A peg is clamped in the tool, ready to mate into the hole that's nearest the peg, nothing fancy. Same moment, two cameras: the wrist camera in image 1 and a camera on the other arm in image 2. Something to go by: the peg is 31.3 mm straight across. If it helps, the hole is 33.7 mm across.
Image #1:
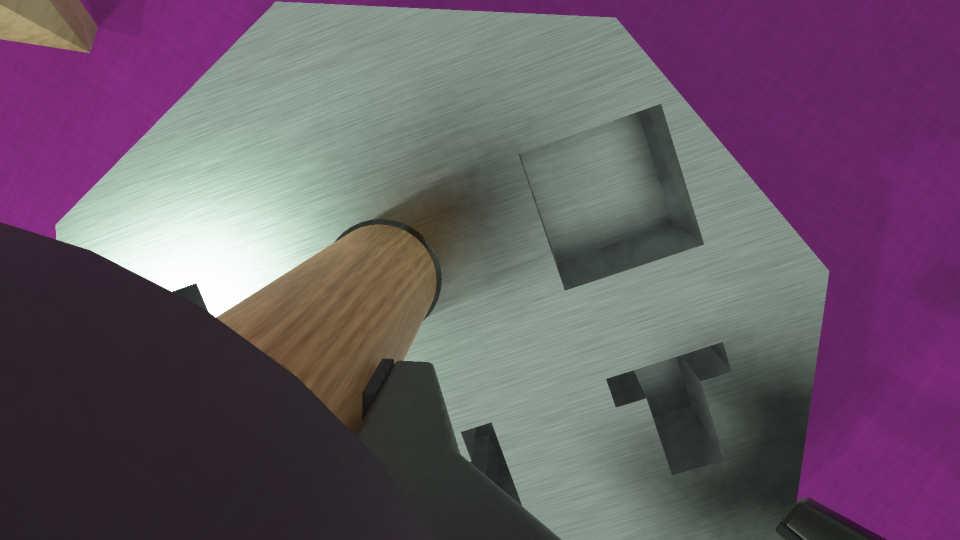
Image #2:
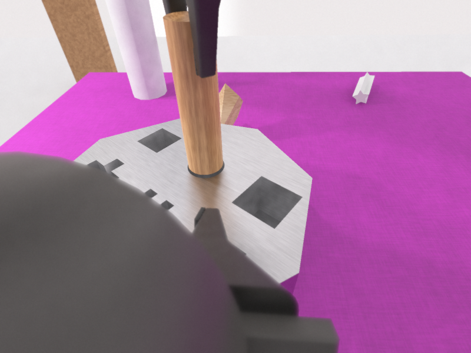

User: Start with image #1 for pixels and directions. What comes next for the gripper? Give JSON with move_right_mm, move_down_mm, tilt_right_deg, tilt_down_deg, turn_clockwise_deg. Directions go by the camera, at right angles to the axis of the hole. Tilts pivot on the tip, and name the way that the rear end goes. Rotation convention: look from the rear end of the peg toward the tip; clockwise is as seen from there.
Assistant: {"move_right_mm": 0.0, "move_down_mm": 0.0, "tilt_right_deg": 0, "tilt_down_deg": 0, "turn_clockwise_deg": 0}
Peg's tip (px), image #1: (380, 280)
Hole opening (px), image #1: (382, 278)
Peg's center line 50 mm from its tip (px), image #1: (339, 326)
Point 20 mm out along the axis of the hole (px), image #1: (368, 293)
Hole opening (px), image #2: (206, 165)
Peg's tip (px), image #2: (205, 163)
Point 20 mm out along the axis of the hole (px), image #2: (204, 147)
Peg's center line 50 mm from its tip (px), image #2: (199, 113)
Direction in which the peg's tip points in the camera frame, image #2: [0.02, 0.74, 0.67]
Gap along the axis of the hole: 3 mm
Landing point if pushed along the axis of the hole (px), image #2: (206, 165)
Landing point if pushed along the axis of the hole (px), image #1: (382, 278)
